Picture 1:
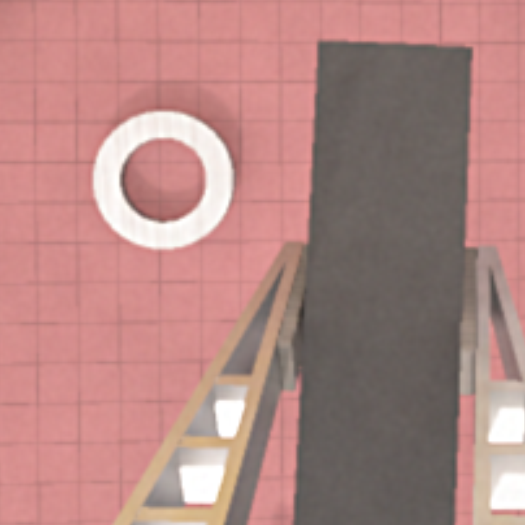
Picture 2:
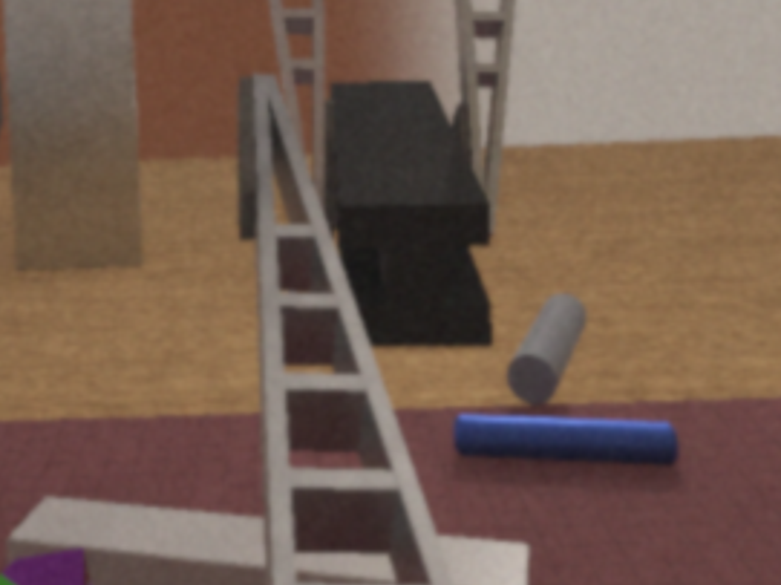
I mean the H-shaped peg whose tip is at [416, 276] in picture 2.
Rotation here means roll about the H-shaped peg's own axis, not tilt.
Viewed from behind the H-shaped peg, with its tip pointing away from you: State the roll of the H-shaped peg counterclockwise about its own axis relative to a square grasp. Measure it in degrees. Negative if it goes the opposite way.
-3
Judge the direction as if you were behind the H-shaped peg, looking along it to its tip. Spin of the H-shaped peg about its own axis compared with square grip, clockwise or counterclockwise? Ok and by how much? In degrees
3 degrees clockwise
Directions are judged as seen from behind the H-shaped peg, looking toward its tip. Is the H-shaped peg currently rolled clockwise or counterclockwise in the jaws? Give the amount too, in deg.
3 degrees clockwise
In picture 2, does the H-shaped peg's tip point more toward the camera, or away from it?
toward
